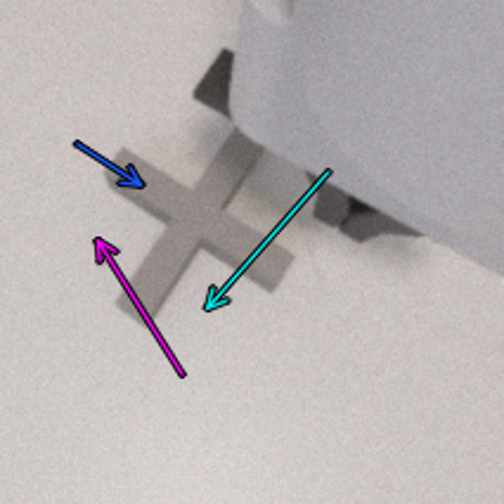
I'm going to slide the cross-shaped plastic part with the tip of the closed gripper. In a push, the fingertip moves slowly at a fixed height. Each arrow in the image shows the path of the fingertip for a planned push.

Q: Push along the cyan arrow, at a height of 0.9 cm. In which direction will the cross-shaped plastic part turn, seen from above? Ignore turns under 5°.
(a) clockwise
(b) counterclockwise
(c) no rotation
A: a
